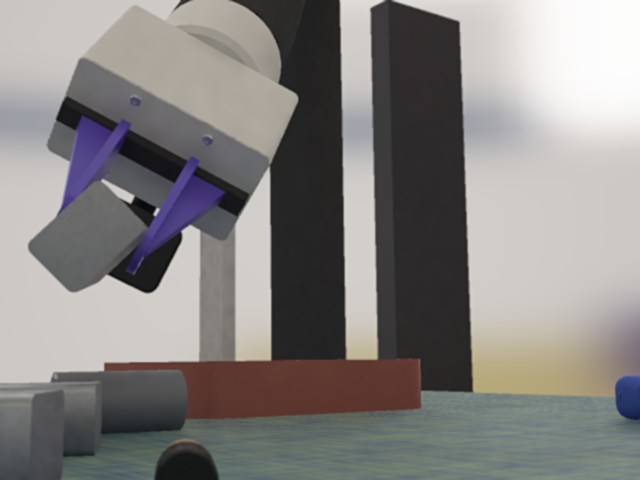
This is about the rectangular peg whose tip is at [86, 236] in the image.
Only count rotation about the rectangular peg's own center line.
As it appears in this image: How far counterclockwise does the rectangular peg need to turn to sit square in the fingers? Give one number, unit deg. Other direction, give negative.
18
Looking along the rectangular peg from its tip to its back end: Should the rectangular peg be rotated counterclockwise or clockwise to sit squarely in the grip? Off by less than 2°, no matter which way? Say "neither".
counterclockwise
